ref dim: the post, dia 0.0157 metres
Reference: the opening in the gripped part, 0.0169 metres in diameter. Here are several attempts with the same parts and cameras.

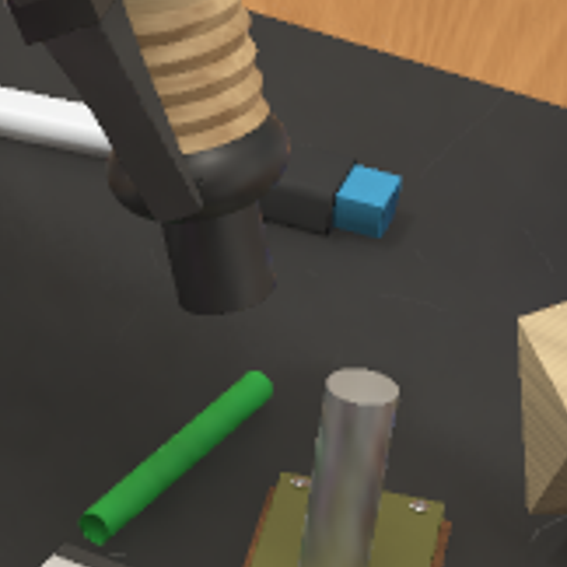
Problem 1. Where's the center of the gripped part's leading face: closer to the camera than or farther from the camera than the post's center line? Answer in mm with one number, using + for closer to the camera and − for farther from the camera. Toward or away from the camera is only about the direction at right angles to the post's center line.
-14.3

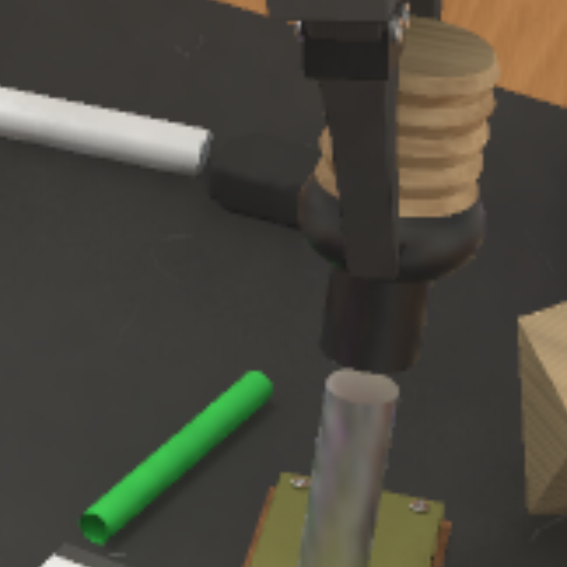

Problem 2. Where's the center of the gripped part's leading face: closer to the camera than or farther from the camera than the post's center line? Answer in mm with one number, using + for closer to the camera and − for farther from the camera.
0.0

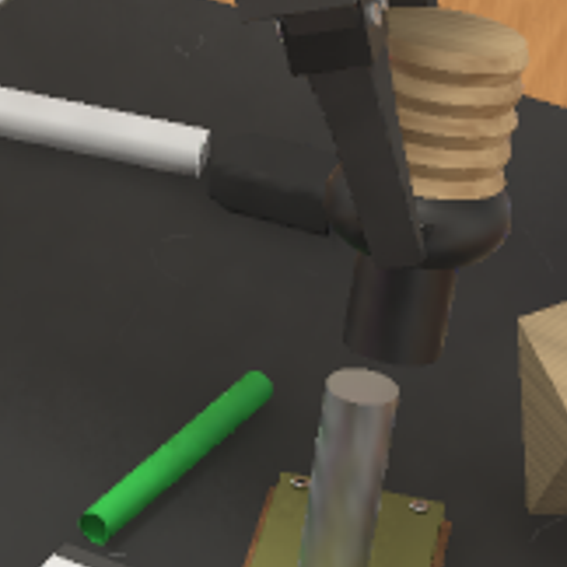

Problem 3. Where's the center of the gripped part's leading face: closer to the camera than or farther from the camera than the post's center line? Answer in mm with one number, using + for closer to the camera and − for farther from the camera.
0.6

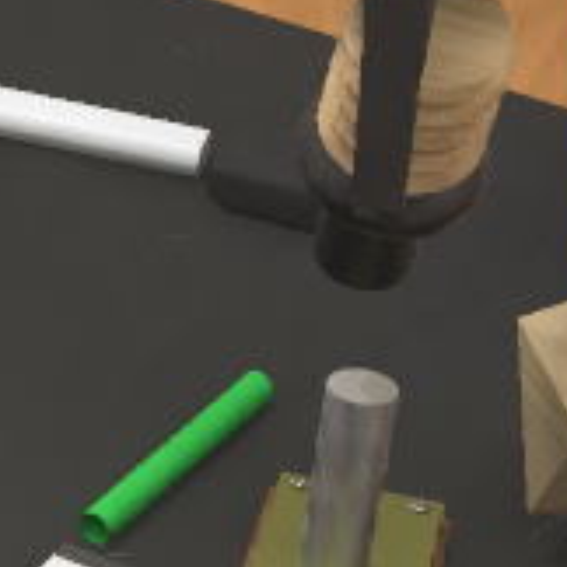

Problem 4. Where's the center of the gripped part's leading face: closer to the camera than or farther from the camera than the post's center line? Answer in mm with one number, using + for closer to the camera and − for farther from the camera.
-1.5

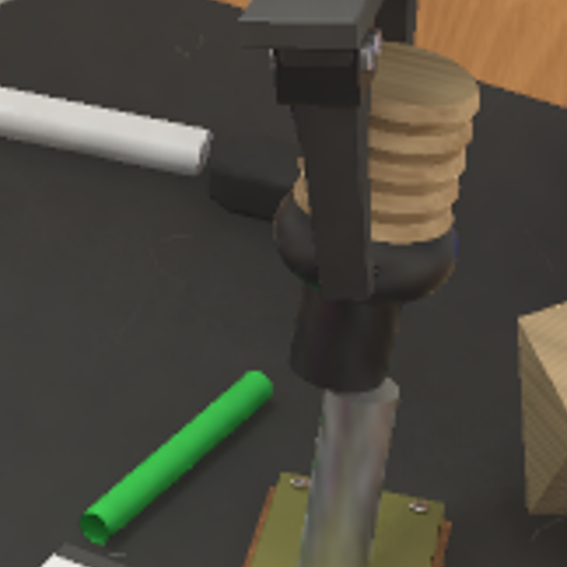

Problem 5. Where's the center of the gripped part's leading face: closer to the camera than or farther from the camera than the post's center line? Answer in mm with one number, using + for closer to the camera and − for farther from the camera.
-5.0

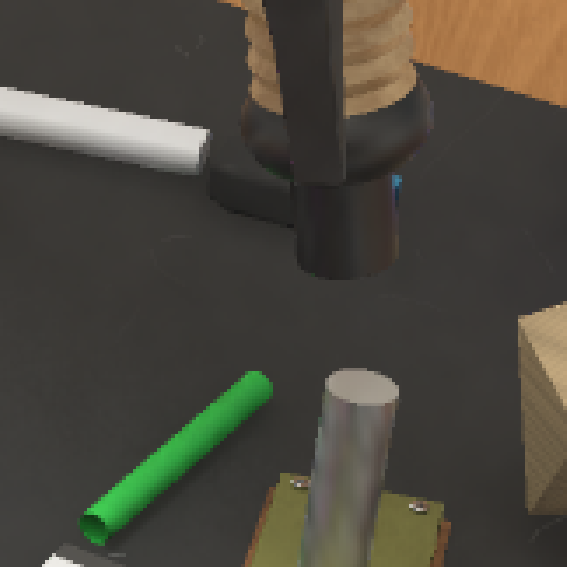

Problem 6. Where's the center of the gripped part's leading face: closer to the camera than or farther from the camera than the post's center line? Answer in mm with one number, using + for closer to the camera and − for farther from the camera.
-0.6

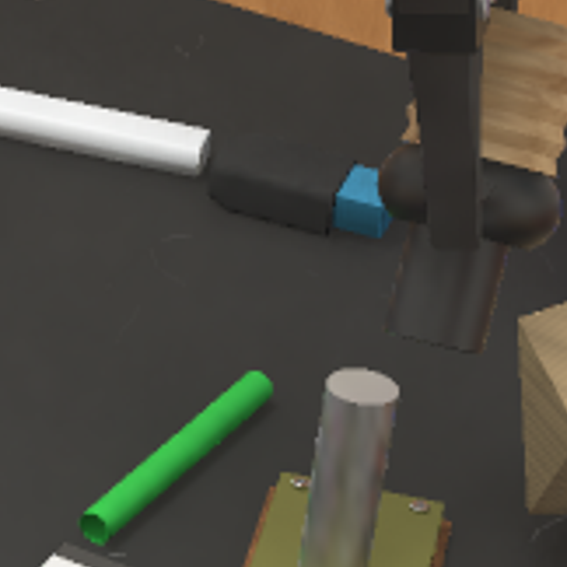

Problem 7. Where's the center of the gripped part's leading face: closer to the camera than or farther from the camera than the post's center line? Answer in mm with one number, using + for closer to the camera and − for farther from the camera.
1.6

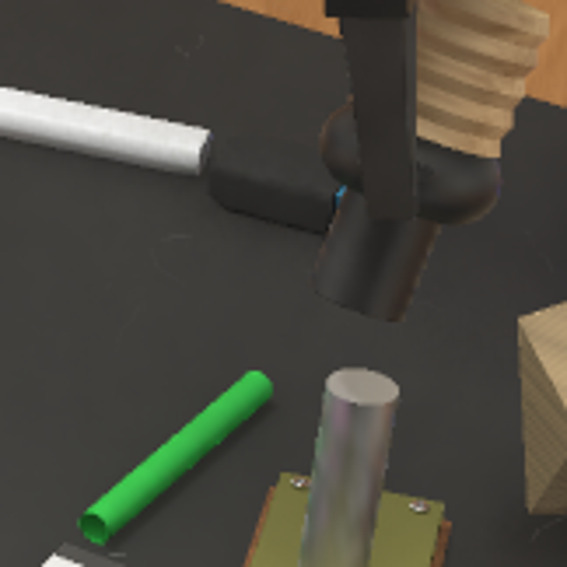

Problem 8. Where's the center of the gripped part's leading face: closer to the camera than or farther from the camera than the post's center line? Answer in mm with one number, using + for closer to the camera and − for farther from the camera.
-0.6
